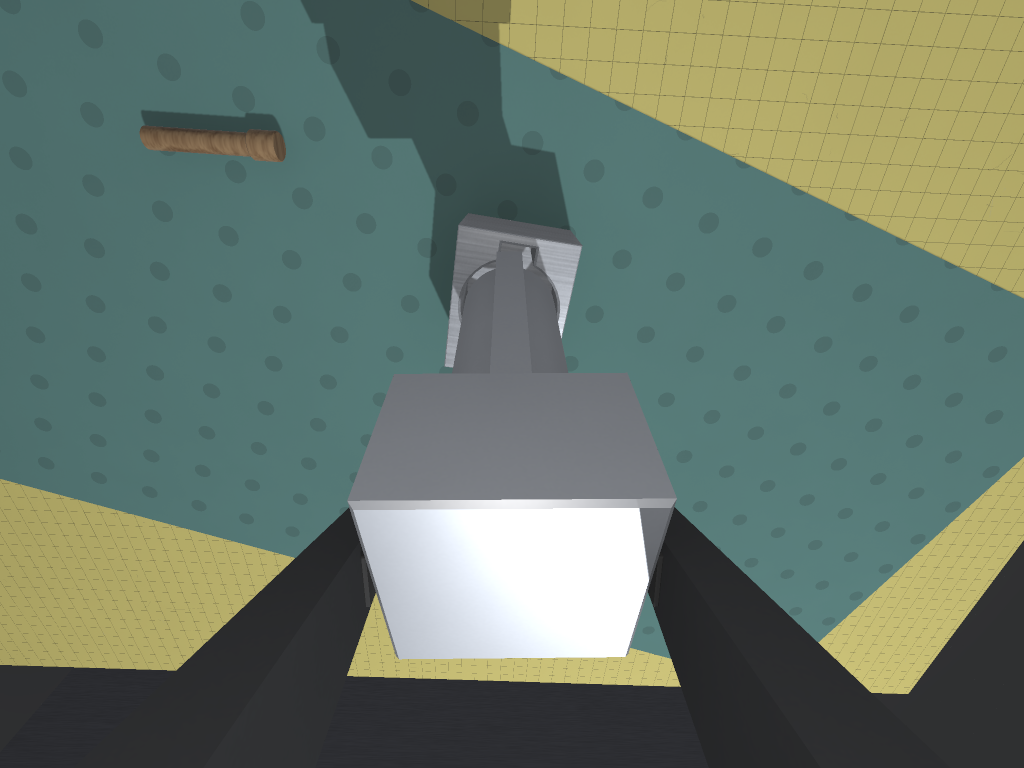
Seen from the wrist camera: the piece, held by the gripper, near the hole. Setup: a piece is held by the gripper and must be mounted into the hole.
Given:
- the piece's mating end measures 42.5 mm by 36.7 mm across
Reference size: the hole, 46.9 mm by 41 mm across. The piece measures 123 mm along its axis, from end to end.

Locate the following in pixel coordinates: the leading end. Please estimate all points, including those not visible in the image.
[509, 308]
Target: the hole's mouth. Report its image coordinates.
[508, 310]
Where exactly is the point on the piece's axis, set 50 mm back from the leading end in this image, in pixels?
[510, 377]
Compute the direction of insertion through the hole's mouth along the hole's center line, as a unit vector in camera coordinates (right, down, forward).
[0.00, -0.45, 0.89]
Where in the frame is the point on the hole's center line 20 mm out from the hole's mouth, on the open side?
[508, 325]
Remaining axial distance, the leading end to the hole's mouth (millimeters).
4.1 mm
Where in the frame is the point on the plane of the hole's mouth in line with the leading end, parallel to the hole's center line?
[509, 305]
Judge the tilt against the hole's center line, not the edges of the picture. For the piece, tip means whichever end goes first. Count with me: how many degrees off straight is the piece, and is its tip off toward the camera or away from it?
8 degrees, toward the camera.
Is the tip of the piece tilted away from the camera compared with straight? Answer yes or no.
no
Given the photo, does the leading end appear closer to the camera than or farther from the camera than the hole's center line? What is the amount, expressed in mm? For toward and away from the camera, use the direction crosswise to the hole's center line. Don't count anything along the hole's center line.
closer, 1.8 mm
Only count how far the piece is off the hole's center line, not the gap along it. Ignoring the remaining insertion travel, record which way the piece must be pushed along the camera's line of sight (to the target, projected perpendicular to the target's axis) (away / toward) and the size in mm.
Away, 1.8 mm
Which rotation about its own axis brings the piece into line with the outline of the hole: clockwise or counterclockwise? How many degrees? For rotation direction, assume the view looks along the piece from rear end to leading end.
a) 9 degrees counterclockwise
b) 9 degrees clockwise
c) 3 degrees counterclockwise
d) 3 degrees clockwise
b
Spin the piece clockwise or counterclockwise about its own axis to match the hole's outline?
clockwise
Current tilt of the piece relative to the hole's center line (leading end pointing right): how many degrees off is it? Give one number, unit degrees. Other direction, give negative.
-1
